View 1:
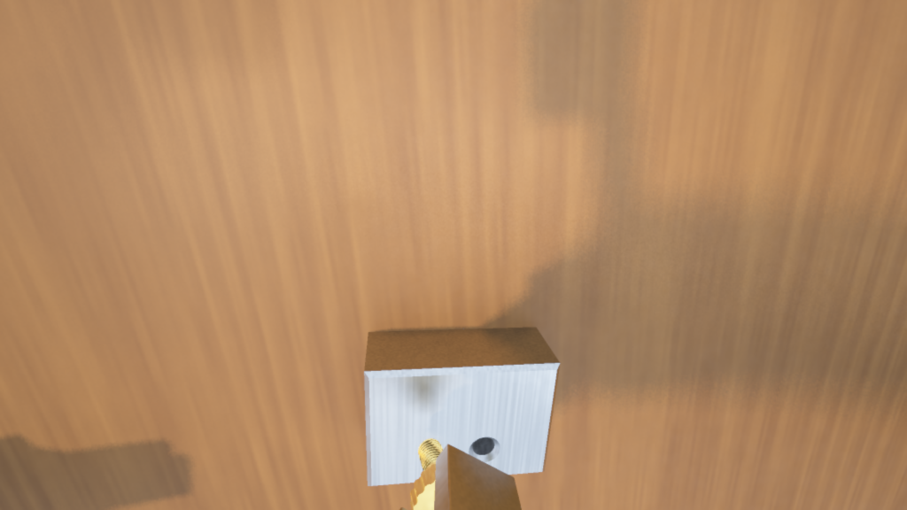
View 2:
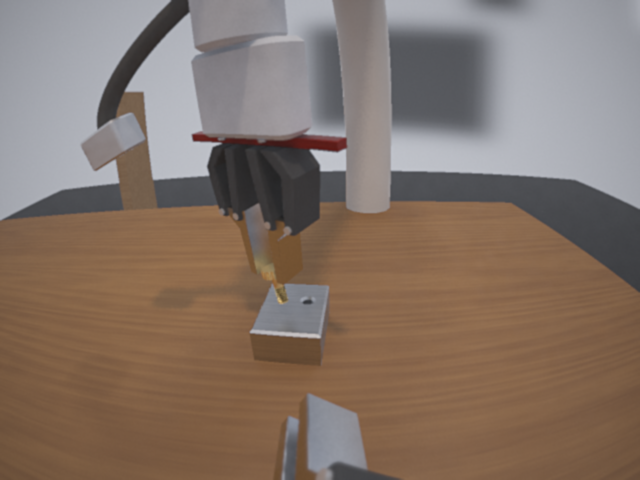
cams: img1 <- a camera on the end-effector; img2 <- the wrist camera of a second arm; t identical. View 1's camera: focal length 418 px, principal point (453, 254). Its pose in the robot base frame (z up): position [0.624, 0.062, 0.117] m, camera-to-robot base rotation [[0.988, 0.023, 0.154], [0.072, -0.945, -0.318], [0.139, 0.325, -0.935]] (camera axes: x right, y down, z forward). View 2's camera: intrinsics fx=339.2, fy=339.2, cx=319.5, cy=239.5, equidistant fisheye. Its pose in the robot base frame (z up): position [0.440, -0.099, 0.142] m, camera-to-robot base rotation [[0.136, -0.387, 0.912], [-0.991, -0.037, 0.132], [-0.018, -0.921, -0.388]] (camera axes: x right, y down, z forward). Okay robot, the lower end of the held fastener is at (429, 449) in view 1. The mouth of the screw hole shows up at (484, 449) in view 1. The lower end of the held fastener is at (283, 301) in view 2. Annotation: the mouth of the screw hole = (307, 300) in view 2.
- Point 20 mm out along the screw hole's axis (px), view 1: (497, 496)
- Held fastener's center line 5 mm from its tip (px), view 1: (432, 458)
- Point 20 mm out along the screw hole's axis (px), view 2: (306, 278)
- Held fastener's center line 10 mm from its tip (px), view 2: (279, 289)
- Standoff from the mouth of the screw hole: 12 mm
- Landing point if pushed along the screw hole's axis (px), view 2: (284, 315)
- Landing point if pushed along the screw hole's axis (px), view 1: (426, 422)
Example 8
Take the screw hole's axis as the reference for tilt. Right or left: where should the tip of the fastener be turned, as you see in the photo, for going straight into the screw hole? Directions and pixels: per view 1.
right
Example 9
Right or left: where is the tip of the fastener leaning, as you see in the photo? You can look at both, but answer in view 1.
left
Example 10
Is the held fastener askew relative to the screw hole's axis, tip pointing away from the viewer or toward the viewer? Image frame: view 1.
Away
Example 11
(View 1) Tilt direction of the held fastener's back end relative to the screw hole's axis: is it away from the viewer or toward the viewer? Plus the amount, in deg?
10.3 degrees toward
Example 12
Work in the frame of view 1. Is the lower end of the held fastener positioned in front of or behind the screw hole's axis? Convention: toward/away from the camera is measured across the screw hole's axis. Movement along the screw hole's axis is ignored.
In front
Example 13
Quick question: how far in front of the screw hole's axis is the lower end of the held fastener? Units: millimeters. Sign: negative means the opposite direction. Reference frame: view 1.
18
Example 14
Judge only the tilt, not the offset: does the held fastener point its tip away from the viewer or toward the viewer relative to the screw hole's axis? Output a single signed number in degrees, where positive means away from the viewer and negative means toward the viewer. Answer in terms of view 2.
-8.1
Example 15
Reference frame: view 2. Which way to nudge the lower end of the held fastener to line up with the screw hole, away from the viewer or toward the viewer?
Away
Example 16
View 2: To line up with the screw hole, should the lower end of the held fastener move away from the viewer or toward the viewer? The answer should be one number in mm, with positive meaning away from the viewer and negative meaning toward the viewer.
19
